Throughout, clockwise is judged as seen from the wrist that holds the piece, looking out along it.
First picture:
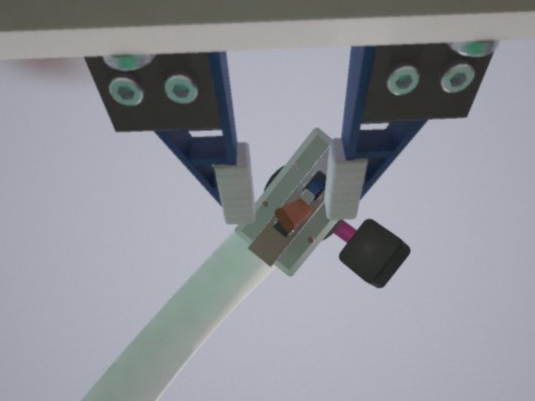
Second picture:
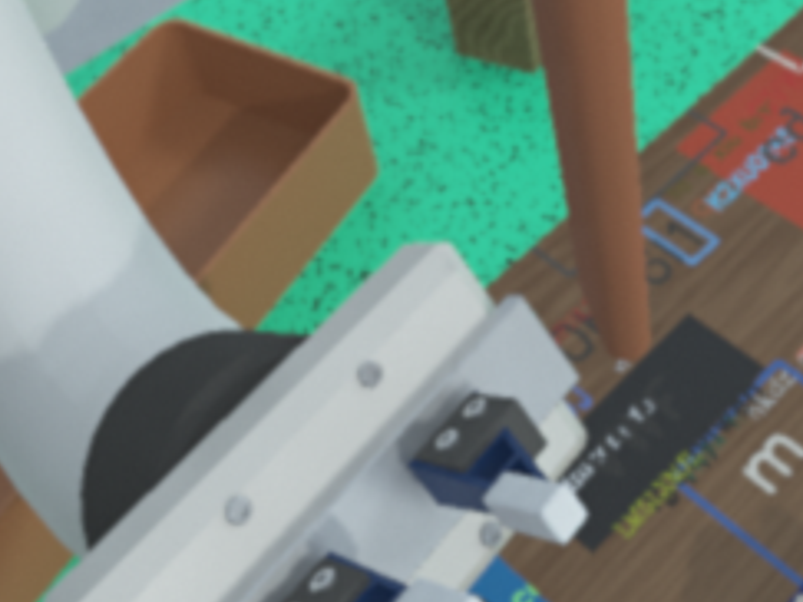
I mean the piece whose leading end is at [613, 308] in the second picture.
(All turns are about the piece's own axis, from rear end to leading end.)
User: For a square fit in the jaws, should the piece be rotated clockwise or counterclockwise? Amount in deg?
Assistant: 17° clockwise
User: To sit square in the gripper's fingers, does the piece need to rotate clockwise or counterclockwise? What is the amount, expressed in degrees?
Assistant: 17° clockwise
